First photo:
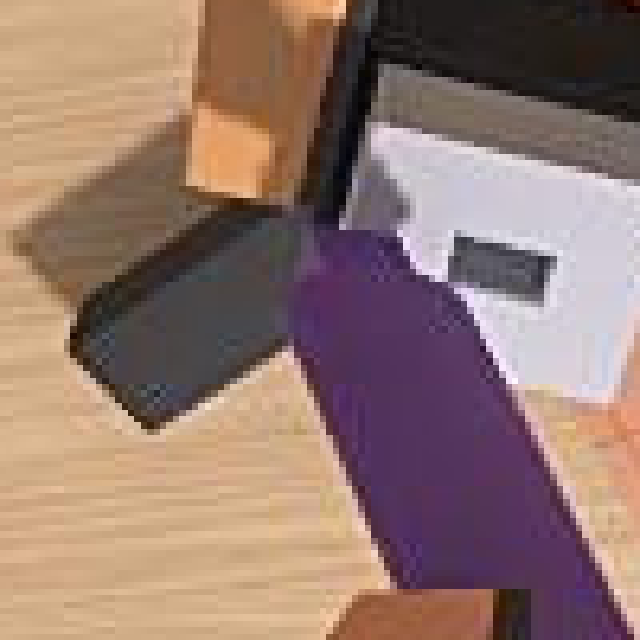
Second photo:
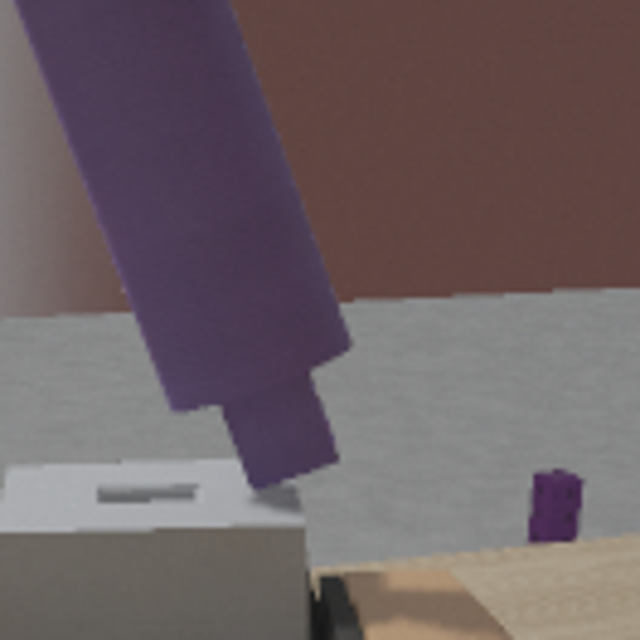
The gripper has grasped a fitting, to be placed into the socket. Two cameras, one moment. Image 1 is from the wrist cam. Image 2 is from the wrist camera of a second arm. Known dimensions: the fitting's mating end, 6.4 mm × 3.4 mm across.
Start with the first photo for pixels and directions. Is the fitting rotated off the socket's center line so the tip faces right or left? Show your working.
Tip at (345, 250)
30 mm back along its center line: (480, 538)
If it were straight, that would be at (315, 523)
The difference has a component of 165.3 px right
At about 17.09 px/mm, that's 165.3 / 17.09 = 9.7 mm
Its rear end leans asin(9.7 / 30) = 19° that way, so its tip points left
Final answer: left
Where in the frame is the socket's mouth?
(497, 269)
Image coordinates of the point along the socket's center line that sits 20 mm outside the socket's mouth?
(490, 443)
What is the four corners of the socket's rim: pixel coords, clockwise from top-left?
(455, 236), (552, 258), (538, 302), (442, 280)
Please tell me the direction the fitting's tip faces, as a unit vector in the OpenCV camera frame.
[-0.32, -0.64, 0.70]
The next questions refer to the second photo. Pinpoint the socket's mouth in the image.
(149, 493)
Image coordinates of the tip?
(295, 470)
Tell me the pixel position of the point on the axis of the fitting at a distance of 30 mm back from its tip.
(141, 55)
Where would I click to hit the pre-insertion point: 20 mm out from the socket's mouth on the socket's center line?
(140, 202)
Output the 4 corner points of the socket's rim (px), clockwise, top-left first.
(101, 488), (196, 485), (197, 499), (101, 502)
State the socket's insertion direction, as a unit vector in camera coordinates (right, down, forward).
[0.03, 0.96, 0.29]
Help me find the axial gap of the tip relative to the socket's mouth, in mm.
1.2 mm
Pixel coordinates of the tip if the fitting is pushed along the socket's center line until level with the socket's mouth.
(295, 487)
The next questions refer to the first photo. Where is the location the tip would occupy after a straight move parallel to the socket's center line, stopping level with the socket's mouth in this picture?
(346, 240)
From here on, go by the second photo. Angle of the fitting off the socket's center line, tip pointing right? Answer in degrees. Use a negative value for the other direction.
19
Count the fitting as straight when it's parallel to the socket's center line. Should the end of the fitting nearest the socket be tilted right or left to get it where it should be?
left
